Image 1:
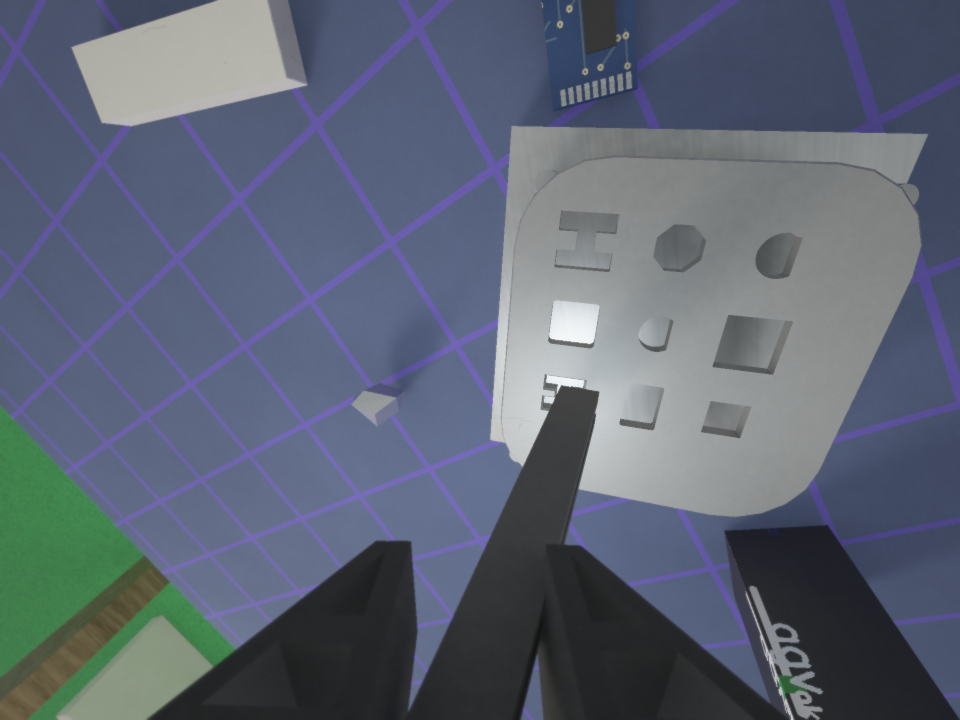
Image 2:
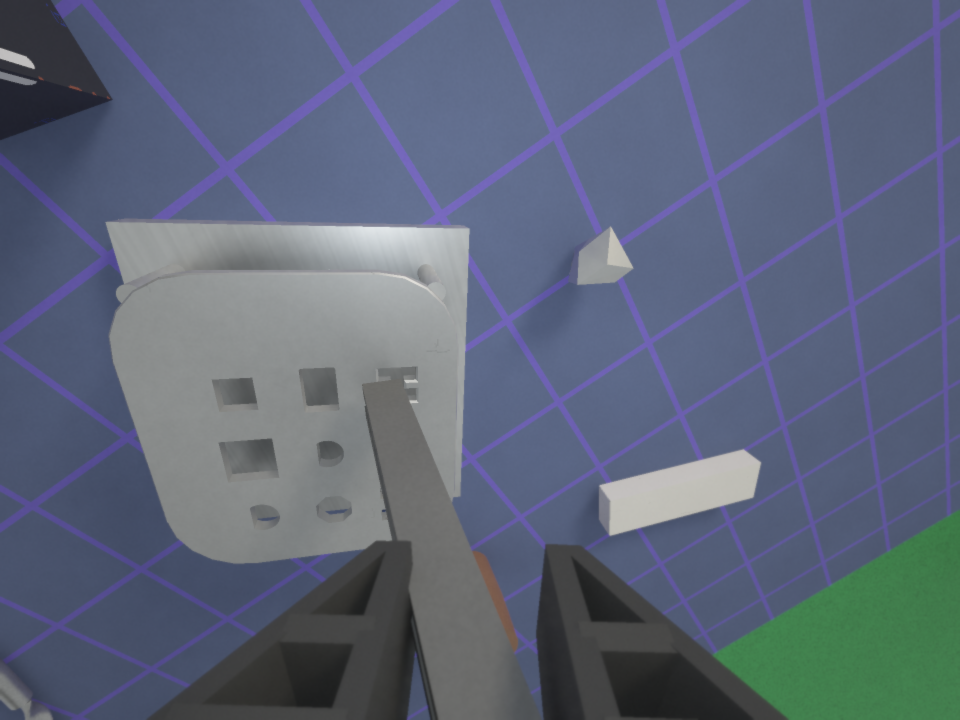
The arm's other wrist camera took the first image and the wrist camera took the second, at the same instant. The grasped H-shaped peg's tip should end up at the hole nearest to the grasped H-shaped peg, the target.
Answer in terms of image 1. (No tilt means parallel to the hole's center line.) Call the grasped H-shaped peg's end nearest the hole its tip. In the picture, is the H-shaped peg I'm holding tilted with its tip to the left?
No
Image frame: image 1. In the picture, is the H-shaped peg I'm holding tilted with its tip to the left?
No
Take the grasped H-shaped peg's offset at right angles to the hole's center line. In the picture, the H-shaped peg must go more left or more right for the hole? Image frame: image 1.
More left
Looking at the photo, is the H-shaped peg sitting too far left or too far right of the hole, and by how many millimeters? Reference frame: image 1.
Too far right, 3.8 mm
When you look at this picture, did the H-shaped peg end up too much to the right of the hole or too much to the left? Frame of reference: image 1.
right
